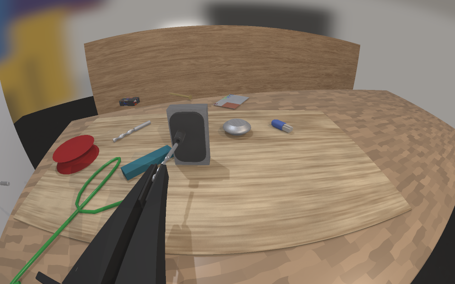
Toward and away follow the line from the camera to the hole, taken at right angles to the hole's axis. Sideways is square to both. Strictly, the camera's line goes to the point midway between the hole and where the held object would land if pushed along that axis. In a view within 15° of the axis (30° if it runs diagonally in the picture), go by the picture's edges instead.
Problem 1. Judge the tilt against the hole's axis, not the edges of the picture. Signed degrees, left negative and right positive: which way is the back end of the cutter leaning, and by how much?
-7°
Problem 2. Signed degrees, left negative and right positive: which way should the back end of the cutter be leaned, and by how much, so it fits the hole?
+7°
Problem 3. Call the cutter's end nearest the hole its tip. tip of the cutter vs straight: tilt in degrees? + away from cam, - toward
+3°
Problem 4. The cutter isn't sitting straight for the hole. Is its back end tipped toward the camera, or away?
Toward
